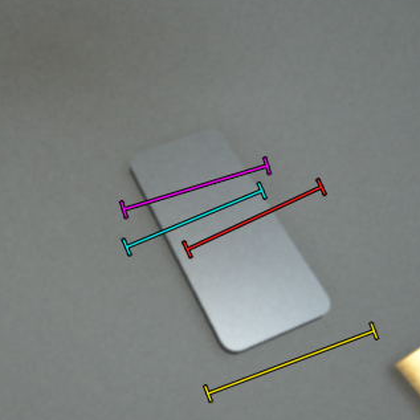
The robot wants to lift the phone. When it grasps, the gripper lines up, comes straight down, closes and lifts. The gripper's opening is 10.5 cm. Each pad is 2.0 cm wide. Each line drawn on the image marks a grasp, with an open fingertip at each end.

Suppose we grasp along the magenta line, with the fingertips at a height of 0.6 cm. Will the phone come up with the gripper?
Yes
